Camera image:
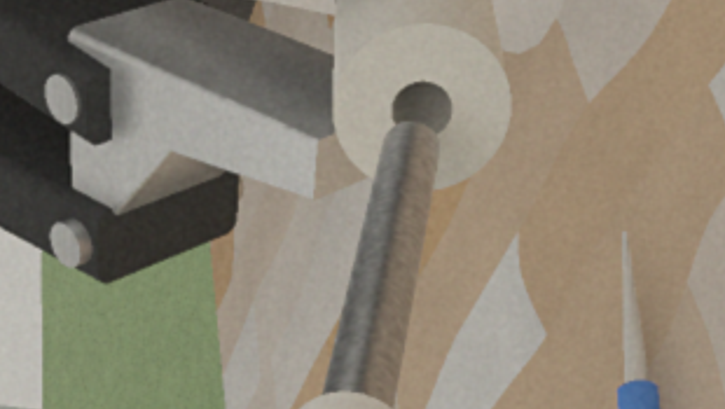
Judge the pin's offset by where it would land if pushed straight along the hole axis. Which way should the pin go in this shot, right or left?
It should go right.

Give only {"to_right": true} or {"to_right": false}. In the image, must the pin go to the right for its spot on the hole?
{"to_right": true}

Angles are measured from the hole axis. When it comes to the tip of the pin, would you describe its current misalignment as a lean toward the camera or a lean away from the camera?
Toward

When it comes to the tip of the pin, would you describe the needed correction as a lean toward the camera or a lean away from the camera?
Away

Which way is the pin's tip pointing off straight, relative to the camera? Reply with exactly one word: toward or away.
toward

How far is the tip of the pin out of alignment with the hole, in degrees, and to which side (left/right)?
8 degrees, right

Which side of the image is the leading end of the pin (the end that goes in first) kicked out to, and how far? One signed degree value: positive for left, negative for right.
-8°

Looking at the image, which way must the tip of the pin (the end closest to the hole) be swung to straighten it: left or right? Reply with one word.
left
